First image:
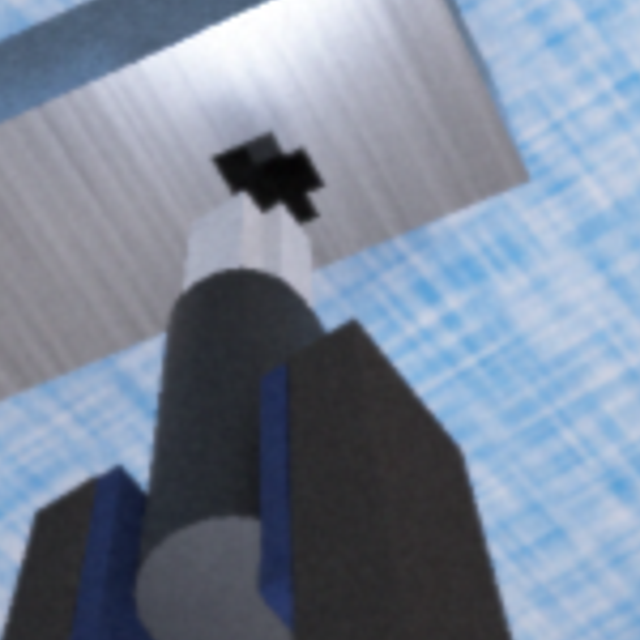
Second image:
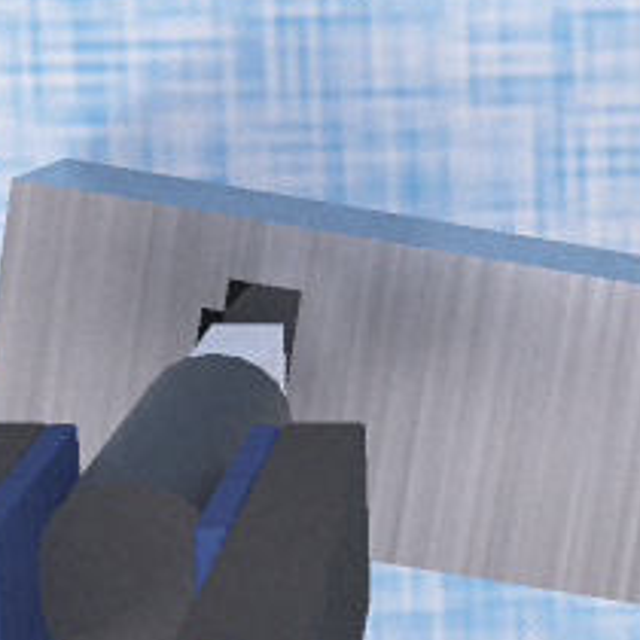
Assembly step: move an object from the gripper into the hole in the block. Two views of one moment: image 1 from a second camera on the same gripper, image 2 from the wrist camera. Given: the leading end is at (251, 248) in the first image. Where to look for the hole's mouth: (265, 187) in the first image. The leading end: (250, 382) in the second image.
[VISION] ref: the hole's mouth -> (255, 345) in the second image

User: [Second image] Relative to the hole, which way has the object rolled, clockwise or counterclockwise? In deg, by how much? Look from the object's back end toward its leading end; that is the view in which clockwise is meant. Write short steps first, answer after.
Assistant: Across its leading end, its midline runs from (204, 382) to (297, 382)
Matched to the hole, that would run from (204, 375) to (297, 390)
So it's rolled about 10° counterclockwise
=> 10° counterclockwise
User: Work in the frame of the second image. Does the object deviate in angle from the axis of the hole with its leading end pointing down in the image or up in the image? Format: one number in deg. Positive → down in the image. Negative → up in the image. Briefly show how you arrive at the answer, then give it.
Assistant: Leading end at (250, 382)
30 mm back along its center line: (180, 500)
If it were straight, that would be at (186, 462)
The difference has a component of 38.8 px down in the image
At about 12.3 px/mm, that's 38.8 / 12.3 = 3.2 mm
Its back end leans asin(3.2 / 30) = 6° that way, so its leading end points up in the image
=> -6
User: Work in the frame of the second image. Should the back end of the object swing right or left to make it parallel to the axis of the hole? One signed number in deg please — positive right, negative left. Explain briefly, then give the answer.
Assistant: Leading end at (250, 382)
30 mm back along its center line: (180, 500)
If it were straight, that would be at (186, 462)
The difference has a component of 7.9 px left
At about 12.64 px/mm, that's 7.9 / 12.64 = 0.6 mm
Its back end leans asin(0.6 / 30) = 1° that way, so its leading end points right
=> 1
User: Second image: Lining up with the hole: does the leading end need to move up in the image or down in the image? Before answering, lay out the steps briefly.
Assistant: Leading end at (250, 382), hole at (255, 345)
Gap along the axis ≈ 11.0 mm
Pushed straight in, it lands at (269, 359)
Its miss has a component of 14.6 px down in the image
Scale that way ≈ 9.87 px/mm
Offset = 14.6 / 9.87 = 1.5 mm
=> up
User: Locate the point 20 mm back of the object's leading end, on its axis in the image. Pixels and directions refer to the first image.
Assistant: (247, 372)
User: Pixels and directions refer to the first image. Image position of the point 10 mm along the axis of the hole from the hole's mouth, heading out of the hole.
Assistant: (269, 244)
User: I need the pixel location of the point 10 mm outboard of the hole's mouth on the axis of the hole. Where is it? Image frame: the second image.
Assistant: (238, 365)
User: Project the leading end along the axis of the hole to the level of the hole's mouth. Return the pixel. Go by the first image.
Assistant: (247, 184)
